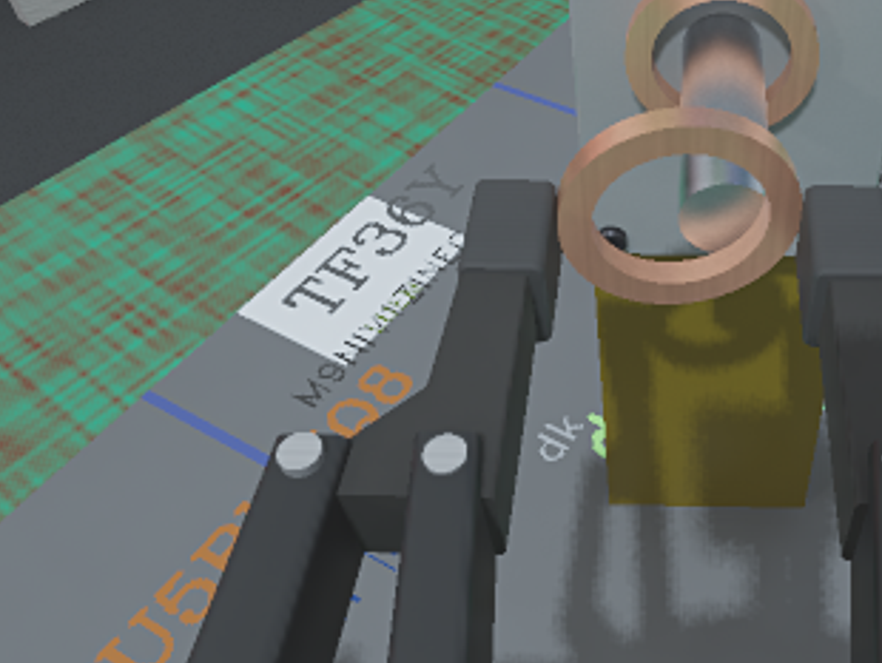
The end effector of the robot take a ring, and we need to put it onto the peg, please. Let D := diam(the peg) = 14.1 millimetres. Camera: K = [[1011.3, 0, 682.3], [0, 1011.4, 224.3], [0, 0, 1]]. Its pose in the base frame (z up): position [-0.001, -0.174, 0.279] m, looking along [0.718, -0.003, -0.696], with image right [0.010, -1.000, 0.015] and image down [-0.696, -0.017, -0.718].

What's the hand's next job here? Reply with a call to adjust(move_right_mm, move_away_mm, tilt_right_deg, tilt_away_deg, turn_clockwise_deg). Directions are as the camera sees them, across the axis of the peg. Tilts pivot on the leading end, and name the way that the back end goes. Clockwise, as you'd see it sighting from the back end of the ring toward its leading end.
adjust(6.9, 5.7, -7, -1, 0)
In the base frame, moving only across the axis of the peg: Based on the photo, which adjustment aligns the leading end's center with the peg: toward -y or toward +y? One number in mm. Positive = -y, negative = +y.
7.1
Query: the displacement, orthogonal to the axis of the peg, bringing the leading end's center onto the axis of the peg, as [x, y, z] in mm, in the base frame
[0.0, -7.1, -5.5]
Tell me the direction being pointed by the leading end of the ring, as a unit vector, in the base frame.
[0.99, 0.12, 0.01]
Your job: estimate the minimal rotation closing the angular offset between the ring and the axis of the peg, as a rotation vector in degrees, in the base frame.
[0, 0, -7]
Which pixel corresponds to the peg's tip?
[726, 219]
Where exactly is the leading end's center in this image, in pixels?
[678, 201]
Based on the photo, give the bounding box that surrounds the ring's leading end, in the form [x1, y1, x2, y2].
[556, 105, 797, 282]
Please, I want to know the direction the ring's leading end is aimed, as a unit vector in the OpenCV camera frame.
[-0.11, -0.70, 0.71]
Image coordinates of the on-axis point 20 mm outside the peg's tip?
[730, 325]
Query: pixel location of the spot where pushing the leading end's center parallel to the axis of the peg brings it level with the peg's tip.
[678, 191]
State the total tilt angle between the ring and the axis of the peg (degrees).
7
